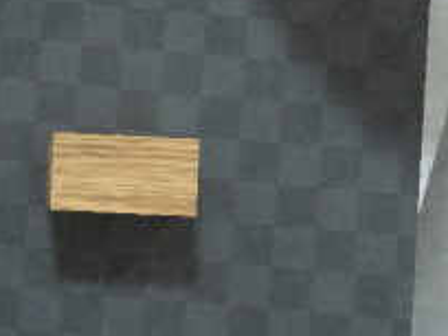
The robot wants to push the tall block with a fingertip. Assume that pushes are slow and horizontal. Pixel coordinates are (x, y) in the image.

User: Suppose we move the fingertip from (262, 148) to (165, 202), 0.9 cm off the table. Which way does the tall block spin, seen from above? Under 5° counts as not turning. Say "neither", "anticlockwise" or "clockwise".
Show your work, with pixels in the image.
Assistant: In the image, it goes mostly left.
The center of mass is at (118, 172).
The push's line passes below the center of mass.
Pushing left, below the center of mass, turns it clockwise.
Answer: clockwise
